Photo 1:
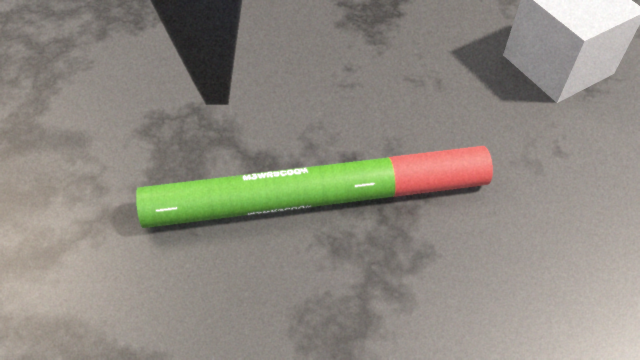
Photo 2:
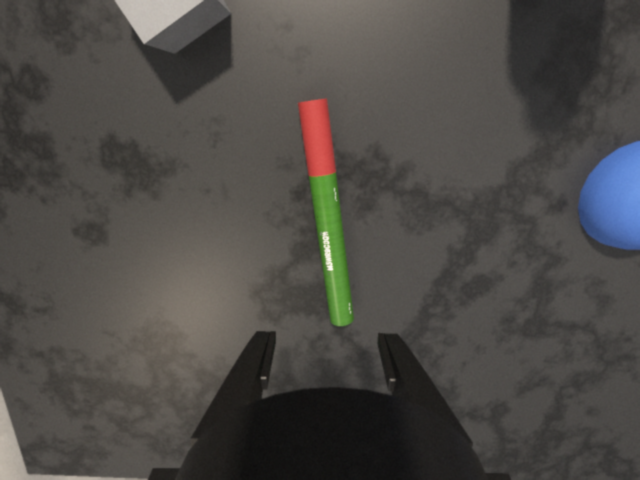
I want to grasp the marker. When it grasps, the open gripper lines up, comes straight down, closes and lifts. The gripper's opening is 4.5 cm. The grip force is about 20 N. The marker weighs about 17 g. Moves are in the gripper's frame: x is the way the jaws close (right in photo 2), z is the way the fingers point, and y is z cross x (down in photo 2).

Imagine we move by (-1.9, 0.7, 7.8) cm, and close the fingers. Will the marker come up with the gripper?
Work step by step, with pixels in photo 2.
Open fingertips: (260, 273) and (329, 274)
Their height above the table: 0.8 cm
Way in: a finger hits the marker at (336, 276).
Answer: No.
